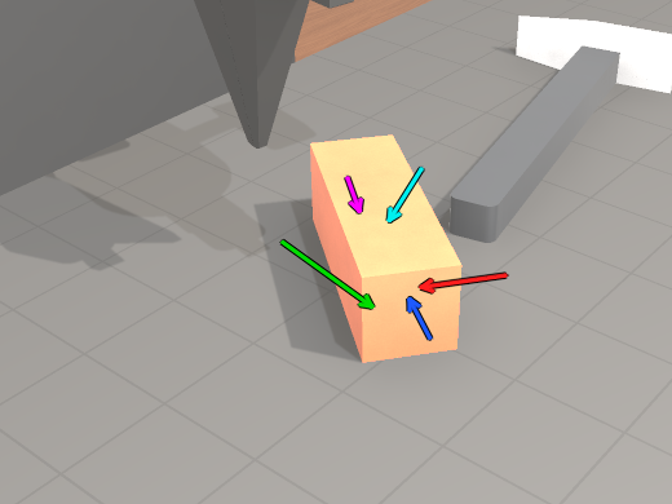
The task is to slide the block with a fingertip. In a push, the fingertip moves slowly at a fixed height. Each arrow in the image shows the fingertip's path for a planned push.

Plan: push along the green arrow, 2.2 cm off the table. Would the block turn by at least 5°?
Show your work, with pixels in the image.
The push goes from (282, 242) to (371, 306).
In the image, it goes mostly right.
The center of mass is at (378, 239).
The push's line passes below the center of mass.
Pushing right, below the center of mass, turns it counterclockwise.
Answer: Yes.
